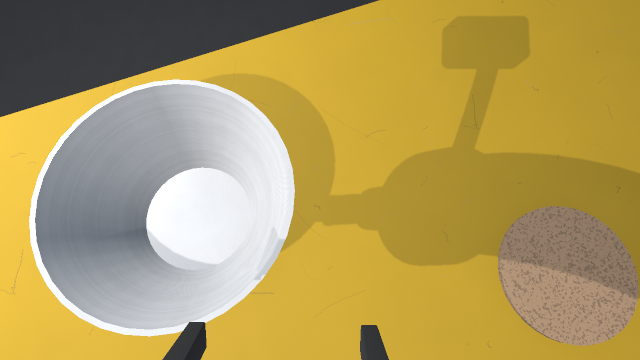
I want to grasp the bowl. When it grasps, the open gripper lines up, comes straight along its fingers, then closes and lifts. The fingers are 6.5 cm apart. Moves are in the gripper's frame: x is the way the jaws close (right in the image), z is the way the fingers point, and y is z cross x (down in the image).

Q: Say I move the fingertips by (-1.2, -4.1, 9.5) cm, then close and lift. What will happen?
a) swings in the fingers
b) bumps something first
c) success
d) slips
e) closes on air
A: a

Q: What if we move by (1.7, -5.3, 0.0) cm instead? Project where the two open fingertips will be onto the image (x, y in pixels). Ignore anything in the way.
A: (241, 215) and (408, 218)

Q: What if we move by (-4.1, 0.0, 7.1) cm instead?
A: (175, 260) and (282, 261)

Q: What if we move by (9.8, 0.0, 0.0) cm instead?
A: (439, 339) and (595, 342)

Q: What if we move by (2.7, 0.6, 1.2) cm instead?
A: (273, 331) and (416, 334)

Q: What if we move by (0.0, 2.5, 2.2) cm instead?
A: (222, 351) and (354, 353)

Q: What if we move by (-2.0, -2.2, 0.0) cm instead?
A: (154, 287) and (313, 290)

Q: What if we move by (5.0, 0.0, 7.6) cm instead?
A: (324, 258) and (429, 260)

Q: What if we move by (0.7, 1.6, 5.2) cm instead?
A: (248, 301) and (363, 303)
